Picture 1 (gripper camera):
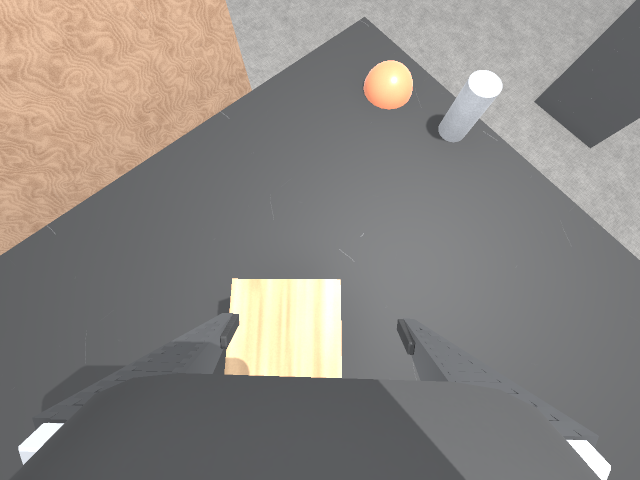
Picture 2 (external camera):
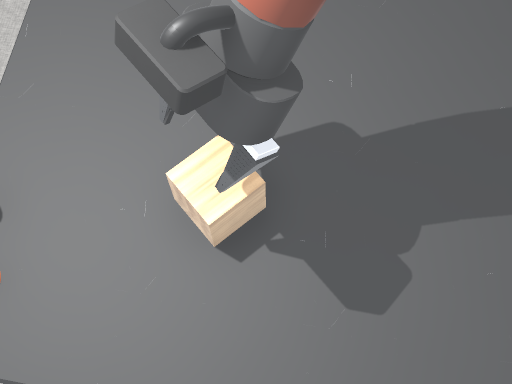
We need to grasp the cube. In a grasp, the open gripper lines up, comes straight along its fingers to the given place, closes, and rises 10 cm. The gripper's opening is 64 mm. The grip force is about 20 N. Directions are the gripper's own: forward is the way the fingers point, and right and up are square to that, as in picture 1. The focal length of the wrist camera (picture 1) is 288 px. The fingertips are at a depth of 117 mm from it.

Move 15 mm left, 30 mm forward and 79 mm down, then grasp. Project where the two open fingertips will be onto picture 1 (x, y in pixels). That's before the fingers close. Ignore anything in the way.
[233, 411] and [343, 415]

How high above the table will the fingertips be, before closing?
17 mm

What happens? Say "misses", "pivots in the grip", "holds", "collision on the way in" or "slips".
misses
